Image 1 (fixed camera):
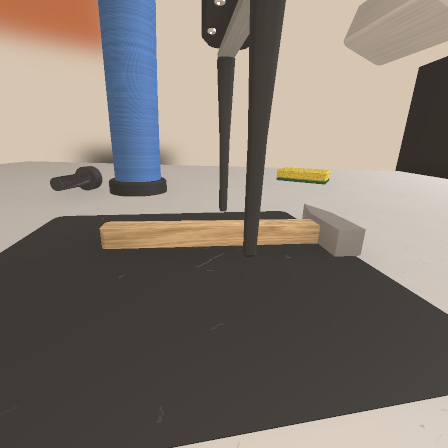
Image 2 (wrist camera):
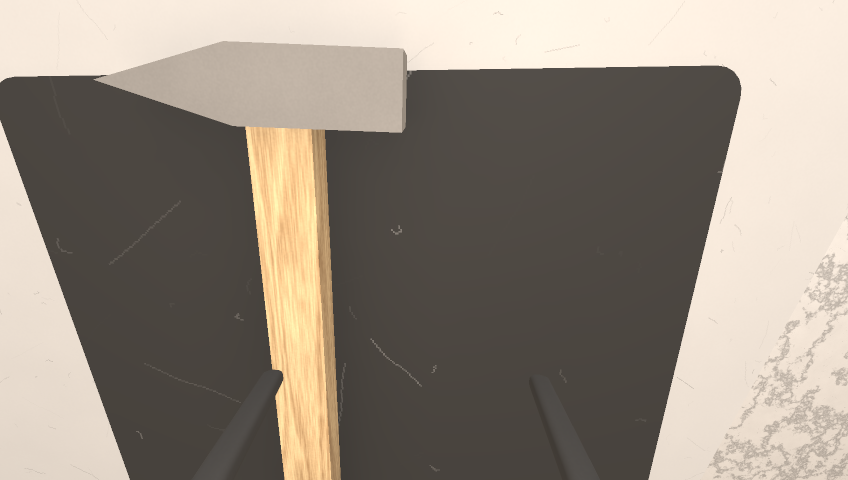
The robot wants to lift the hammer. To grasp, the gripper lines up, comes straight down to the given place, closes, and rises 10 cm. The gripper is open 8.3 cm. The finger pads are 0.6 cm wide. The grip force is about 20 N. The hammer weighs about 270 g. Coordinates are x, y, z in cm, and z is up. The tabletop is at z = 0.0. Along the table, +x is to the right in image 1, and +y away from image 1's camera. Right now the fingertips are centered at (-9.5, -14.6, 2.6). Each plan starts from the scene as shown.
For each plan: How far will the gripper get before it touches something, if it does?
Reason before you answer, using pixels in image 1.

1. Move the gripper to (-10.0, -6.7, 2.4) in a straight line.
Path of the gripper's tip: (232, 227) to (224, 203)
Height above the table: 2.6 cm to 2.4 cm
Nothing is in the way.
Answer: All the way

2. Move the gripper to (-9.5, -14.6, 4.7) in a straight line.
Path of the gripper's tip: (232, 227) to (234, 196)
Height above the table: 2.6 cm to 4.7 cm
Nothing is in the way.
Answer: All the way

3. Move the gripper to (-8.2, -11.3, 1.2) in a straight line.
Path of the gripper's tip: (232, 227) to (246, 231)
Height above the table: 2.6 cm to 1.2 cm
Nothing is in the way.
Answer: All the way
